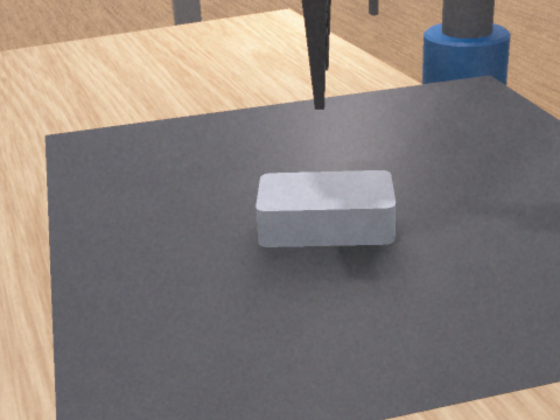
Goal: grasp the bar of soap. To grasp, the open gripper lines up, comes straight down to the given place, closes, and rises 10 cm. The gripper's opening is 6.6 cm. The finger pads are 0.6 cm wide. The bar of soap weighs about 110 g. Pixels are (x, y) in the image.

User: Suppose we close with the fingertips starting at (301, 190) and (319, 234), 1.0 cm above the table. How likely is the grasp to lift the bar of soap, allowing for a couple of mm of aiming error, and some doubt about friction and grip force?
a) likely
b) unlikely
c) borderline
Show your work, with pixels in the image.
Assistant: Way in: clear.
The fingers overlap it by 1.6 cm from their tips.
Width at the pads: 5.9 cm
Once gripped, the pads press on it about 10° from head-on.
Weight: about 110 g
Center of mass: (325, 207), 1.1 cm horizontally from the middle of where it's gripped
The pads can hold that.
Answer: a
